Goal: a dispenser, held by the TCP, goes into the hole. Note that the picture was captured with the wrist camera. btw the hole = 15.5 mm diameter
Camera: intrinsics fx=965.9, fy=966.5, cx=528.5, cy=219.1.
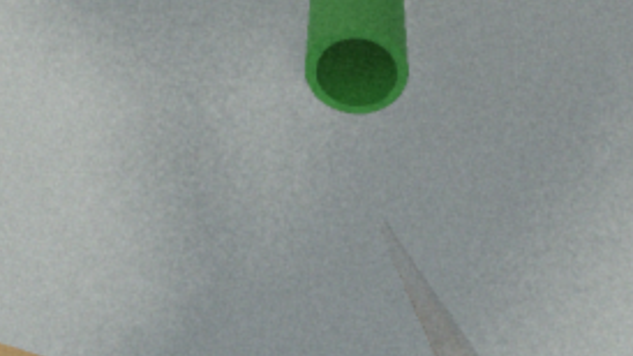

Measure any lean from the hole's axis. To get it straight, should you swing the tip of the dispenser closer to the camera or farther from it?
farther
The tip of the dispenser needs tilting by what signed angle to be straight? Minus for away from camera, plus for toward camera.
-2.7°
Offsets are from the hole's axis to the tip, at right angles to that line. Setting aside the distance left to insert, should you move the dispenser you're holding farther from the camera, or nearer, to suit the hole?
Nearer
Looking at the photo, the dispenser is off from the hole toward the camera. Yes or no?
No
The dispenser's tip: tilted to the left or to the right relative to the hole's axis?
Left
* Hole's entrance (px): (357, 73)
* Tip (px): (382, 225)
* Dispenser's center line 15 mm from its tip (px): (418, 290)
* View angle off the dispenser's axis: 48.7°
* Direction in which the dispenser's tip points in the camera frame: [-0.46, -0.65, 0.60]
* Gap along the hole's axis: 42.4 mm
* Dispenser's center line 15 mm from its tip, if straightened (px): (383, 292)
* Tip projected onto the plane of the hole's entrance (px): (378, 78)
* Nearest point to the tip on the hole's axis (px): (356, 220)
